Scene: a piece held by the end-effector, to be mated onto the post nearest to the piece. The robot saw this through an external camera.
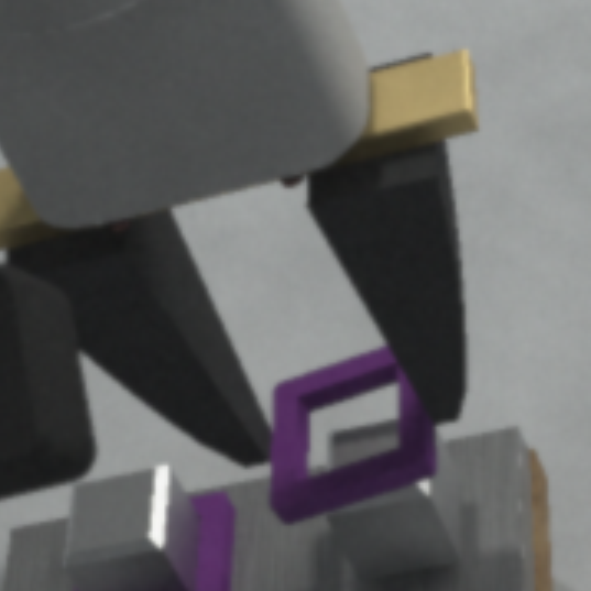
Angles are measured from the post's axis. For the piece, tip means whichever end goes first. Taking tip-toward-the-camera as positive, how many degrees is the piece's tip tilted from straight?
4 degrees

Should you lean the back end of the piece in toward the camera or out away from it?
toward

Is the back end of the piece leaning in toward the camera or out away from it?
away

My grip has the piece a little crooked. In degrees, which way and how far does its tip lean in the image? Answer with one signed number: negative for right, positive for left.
-7°

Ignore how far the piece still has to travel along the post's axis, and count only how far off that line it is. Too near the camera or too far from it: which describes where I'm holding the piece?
Too near the camera.

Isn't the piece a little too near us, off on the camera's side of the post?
Yes

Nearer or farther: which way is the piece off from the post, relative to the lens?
Nearer
